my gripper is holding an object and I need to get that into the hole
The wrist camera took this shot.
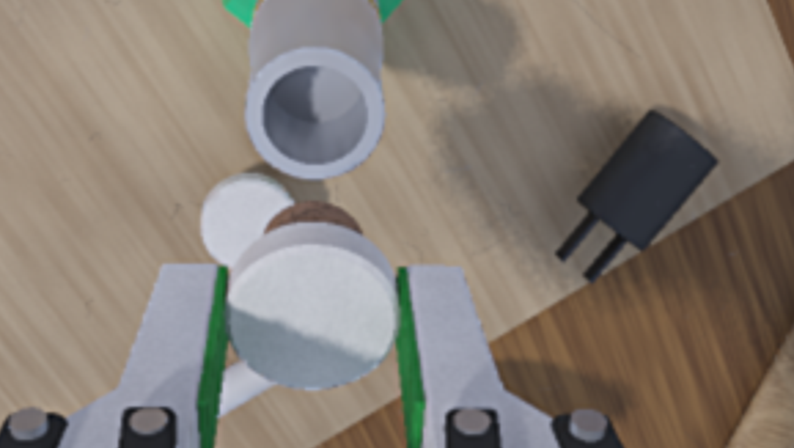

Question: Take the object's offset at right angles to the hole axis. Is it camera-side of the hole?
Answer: No.
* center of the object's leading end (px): (313, 246)
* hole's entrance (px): (314, 116)
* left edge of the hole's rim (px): (261, 115)
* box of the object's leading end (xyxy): [261, 201, 364, 290]
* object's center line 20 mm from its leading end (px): (312, 310)
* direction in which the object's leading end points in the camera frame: [-0.03, -0.51, 0.86]
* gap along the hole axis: 2.9 cm
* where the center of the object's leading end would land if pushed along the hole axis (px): (314, 177)
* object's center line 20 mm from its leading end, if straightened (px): (311, 307)
